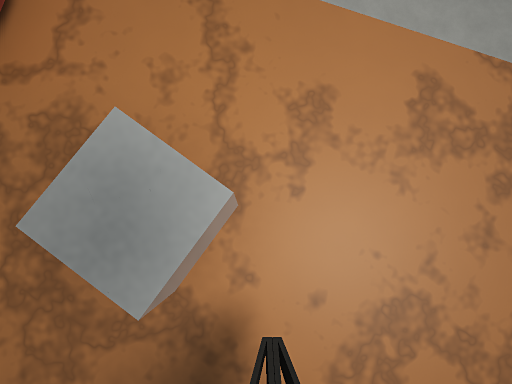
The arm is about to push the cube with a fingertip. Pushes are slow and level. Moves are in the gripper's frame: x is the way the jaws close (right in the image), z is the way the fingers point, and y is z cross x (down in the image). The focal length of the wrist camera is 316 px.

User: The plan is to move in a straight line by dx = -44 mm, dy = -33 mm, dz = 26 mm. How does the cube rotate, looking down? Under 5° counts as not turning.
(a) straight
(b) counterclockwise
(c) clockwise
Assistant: a
